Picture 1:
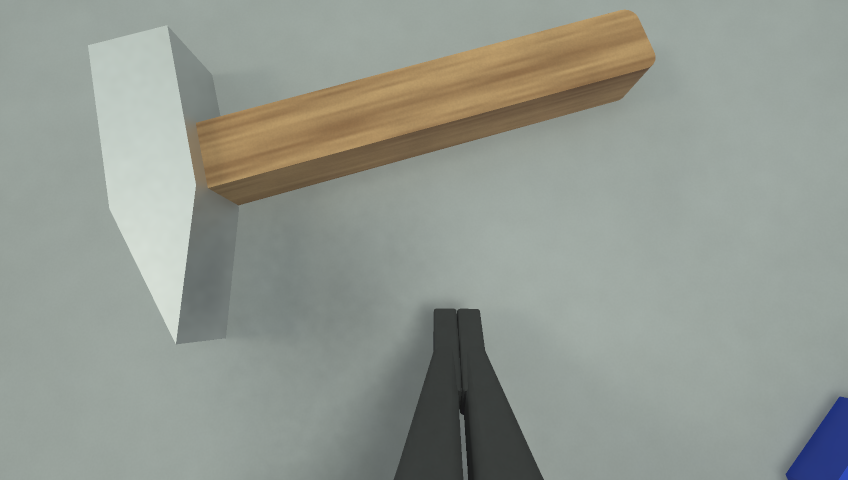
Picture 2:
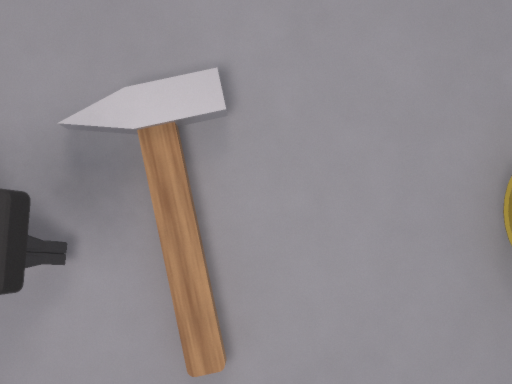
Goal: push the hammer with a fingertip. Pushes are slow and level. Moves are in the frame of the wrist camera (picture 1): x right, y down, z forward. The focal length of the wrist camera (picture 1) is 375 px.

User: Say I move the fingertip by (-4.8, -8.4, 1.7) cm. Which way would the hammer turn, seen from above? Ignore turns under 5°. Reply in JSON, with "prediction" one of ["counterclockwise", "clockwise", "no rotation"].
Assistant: {"prediction": "counterclockwise"}

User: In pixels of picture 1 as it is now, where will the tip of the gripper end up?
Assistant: (333, 104)

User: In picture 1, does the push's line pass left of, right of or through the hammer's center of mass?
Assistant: Right of it
